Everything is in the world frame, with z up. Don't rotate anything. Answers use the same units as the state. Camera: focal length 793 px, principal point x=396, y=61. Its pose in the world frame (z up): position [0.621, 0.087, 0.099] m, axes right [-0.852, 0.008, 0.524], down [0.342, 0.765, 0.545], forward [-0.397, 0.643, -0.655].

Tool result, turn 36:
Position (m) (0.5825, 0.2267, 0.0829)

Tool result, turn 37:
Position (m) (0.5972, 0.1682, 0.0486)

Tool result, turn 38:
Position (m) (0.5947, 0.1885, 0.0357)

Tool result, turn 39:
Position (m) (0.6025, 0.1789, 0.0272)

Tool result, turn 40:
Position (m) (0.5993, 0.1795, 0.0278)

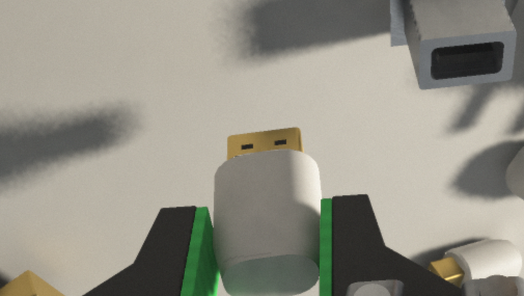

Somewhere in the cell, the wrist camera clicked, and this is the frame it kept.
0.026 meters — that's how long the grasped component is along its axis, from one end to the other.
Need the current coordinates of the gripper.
(0.5993, 0.1795, 0.0278)

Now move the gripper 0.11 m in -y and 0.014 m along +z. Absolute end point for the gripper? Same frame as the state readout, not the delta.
(0.5993, 0.0695, 0.0418)
